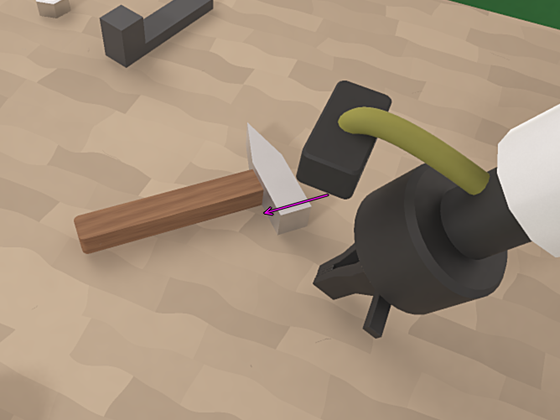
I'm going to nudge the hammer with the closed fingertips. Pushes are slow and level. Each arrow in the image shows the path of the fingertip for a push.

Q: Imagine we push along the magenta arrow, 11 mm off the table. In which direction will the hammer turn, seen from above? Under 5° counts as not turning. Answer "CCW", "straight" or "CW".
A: CW
